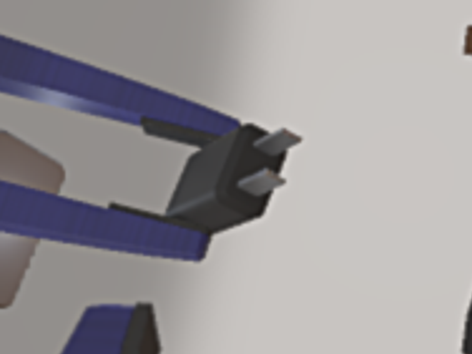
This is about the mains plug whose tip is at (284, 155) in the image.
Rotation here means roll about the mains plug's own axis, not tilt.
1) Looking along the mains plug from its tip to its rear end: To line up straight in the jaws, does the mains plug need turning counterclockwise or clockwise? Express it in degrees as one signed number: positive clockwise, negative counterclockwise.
-4
